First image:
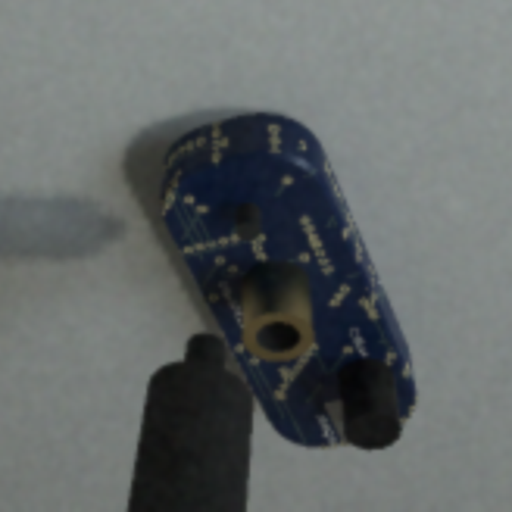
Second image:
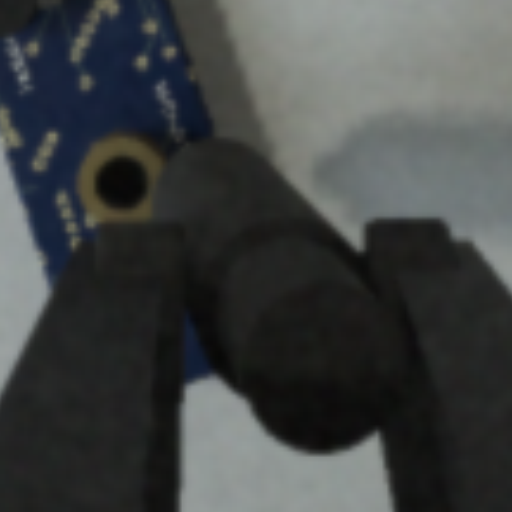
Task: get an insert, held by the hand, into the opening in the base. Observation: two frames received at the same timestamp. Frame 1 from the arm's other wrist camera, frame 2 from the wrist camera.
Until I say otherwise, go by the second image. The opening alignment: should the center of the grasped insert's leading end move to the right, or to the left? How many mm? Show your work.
Tip at (210, 194), opening at (122, 183)
Gap along the axis ≈ 1.5 mm
Pushed straight in, it lands at (210, 191)
Its miss has a component of 88.4 px to the right
Scale that way ≈ 9.51 px/mm
Offset = 88.4 / 9.51 = 9.3 mm
So: Left, 9.3 mm

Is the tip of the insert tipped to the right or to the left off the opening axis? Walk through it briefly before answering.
Tip at (210, 194)
50 mm back along its center line: (298, 328)
If it were straight, that would be at (211, 334)
The difference has a component of 87.7 px to the right
At about 14.83 px/mm, that's 87.7 / 14.83 = 5.9 mm
Its back end leans asin(5.9 / 50) = 7° that way, so its tip points to the left
So: Left
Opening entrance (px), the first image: (278, 337)
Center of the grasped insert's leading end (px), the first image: (206, 345)
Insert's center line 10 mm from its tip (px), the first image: (194, 442)
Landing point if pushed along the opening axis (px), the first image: (206, 332)
